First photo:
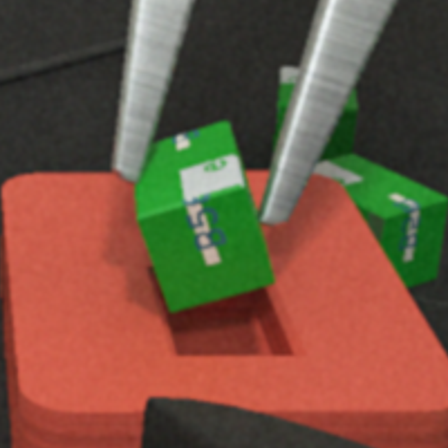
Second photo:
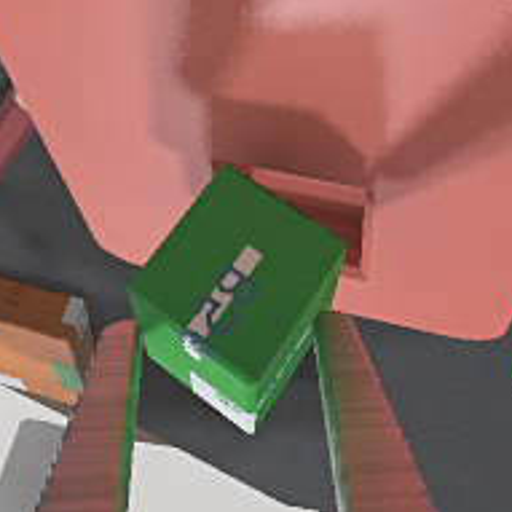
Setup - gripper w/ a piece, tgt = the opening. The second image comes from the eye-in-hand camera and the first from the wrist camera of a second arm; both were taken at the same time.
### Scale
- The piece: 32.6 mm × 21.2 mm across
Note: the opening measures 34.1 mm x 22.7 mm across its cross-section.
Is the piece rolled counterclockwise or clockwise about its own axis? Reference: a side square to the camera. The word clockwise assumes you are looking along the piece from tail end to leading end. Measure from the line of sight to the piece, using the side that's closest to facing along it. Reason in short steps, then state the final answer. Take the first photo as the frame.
Across its leading end, its midline runs from [170, 275] to [263, 248]
Square to the camera, that would run from [171, 277] to [263, 247]
So it's rolled about 4° clockwise
Answer: clockwise

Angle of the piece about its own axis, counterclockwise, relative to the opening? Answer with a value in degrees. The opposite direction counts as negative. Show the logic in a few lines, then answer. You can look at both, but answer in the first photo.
Across its leading end, its midline runs from [170, 275] to [263, 248]
Matched to the opening, that would run from [171, 277] to [262, 246]
So it's rolled about 5° clockwise
Answer: -5

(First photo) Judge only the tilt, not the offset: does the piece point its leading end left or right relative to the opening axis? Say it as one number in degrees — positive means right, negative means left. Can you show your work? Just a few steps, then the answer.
Leading end at [216, 262]
20 mm back along its center line: [188, 179]
If it were straight, that would be at [224, 173]
The difference has a component of 35.3 px left
At about 5.07 px/mm, that's 35.3 / 5.07 = 7.0 mm
Its tail end leans asin(7.0 / 20) = 20° that way, so its leading end points right
Answer: 20

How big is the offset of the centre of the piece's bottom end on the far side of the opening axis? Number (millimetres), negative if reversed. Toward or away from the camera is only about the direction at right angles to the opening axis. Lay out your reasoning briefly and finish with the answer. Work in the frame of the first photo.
The first photo: leading end at [216, 262], opening at [222, 308]
The second photo: leading end at [283, 241], opening at [295, 225]
Let g be the gap along the axis, d the offset away from the first photo's camera, and s the offset to the right in the first photo
s ≈ -1.9 mm
In the first photo it looks 9.5 mm out along the axis: 0.88 g + 0.48 d = 9.5
In the second photo it looks 2.8 mm out along the axis: 0.92 g - 0.38 d + 0.03 s = 2.8
Solving: g = 6.4 mm, d = 8.0 mm
Answer: 8.0
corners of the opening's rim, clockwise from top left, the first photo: [155, 270], [261, 269], [296, 351], [178, 351]
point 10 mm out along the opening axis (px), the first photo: [225, 265]
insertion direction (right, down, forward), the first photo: [0.02, 0.90, 0.43]
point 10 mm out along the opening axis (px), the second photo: [281, 282]
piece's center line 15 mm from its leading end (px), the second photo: [226, 321]
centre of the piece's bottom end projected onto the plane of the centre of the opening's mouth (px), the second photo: [292, 204]
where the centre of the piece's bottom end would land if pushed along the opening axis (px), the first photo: [214, 289]
